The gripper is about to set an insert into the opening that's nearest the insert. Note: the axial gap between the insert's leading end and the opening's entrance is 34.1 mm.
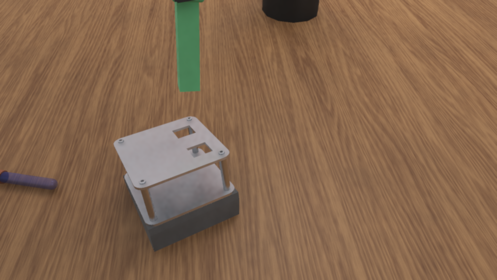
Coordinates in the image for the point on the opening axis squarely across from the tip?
(174, 88)

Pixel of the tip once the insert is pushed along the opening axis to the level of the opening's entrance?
(196, 131)

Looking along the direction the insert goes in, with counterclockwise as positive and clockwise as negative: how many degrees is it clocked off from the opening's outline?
-13°

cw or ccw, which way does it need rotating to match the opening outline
ccw

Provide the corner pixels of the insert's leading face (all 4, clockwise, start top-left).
(177, 85), (197, 84), (200, 91), (180, 92)

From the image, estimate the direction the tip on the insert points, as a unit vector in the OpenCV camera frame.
[-0.05, 0.89, 0.46]

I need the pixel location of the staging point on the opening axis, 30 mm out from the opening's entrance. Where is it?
(176, 94)

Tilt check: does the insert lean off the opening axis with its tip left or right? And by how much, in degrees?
9° left

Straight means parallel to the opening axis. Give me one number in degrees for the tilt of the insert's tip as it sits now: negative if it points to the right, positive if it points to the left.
+9°

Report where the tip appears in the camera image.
(188, 88)

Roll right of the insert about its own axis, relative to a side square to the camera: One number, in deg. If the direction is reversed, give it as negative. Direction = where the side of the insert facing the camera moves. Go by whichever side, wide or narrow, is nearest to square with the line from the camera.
7

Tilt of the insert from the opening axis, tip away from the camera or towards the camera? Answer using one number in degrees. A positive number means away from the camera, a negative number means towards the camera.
-2

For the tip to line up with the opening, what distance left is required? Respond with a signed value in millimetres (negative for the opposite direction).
9

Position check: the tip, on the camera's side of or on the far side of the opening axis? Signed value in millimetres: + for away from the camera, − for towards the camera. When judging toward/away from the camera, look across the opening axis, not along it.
-3

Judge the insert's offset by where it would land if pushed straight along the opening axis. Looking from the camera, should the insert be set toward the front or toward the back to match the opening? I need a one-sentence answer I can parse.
It should be set toward the back.

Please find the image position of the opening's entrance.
(183, 131)

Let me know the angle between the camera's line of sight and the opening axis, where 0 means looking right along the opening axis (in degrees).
61
